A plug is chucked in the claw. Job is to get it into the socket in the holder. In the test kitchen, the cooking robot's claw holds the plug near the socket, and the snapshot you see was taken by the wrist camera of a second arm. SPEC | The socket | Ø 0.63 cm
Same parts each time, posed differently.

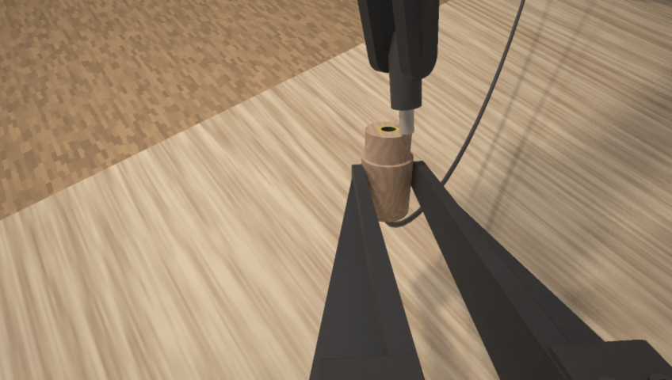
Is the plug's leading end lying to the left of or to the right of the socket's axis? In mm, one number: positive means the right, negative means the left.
7
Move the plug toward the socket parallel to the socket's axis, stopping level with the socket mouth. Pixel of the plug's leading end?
[406, 136]

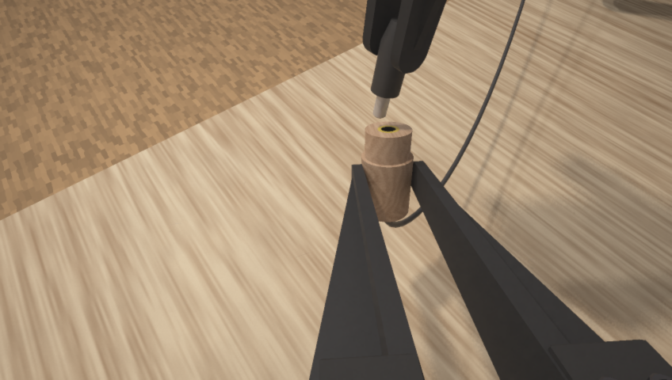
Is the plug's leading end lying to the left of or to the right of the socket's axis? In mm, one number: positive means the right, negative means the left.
-4
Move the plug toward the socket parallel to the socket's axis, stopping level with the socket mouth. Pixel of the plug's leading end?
[378, 128]

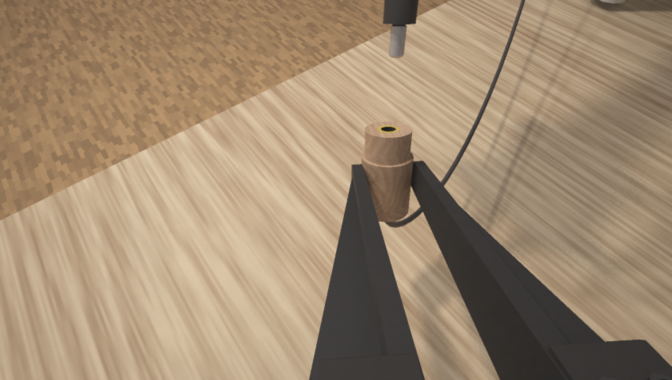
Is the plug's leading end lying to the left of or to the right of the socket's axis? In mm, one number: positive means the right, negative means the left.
1
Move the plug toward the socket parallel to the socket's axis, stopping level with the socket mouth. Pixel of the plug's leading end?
[391, 129]
